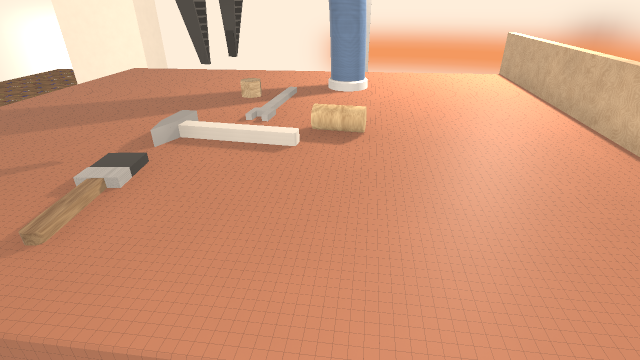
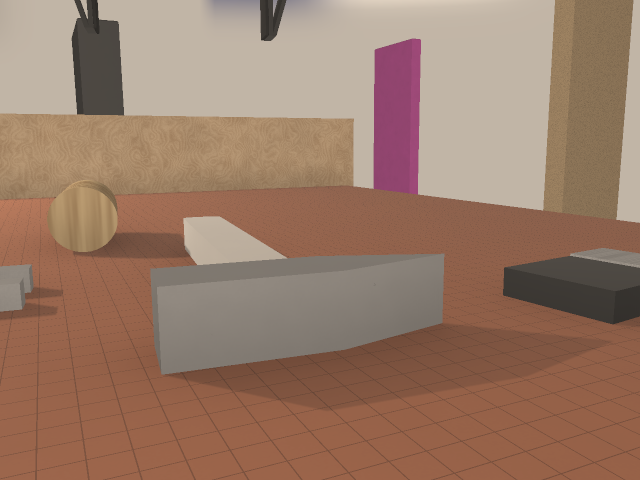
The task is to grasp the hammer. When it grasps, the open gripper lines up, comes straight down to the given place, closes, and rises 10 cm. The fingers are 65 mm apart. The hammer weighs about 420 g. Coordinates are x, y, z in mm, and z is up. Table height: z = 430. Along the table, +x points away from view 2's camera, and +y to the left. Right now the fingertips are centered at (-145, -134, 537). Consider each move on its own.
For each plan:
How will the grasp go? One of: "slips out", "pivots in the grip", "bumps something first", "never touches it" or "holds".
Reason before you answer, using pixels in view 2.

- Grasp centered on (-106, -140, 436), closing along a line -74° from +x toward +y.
Open fingertips: (153, 265) and (285, 257)
Their height above the table: 6 mm
Way in: clear.
The fingers overlap it by 13 mm from their tips.
Width at the pads: 23 mm
Once gripped, the pads press on it about 5° from head-on.
Weight: about 420 g
Center of mass: (275, 297), 100 mm horizontally from the middle of where it's gripped
That's more twist than the pads can resist.
Answer: pivots in the grip

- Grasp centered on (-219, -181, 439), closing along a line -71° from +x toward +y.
Open fingertips: (184, 336) and (390, 314)
Their height above the table: 9 mm
Way in: a finger hits the hammer at (182, 287).
Answer: bumps something first
